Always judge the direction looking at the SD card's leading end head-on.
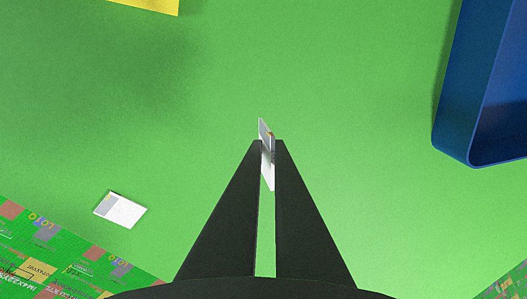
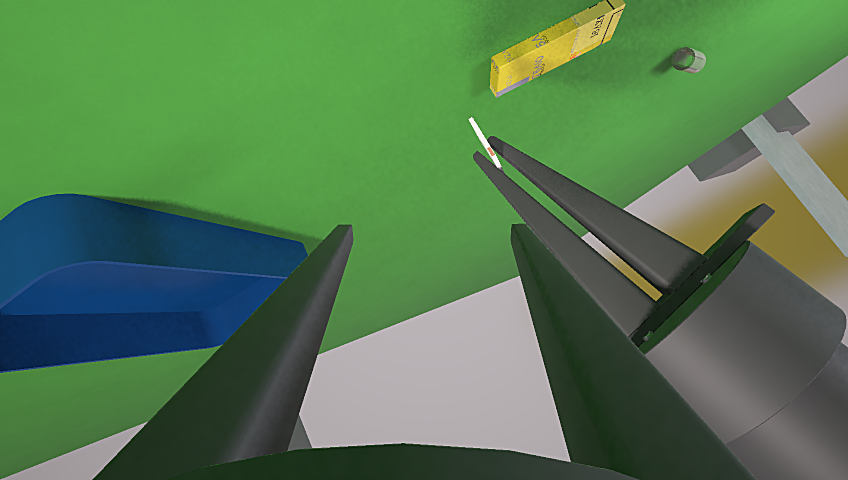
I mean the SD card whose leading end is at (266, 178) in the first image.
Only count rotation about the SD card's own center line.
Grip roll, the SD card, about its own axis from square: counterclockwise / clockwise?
clockwise
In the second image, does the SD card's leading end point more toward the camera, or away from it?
toward
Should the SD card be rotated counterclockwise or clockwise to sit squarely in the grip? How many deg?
counterclockwise, 17°
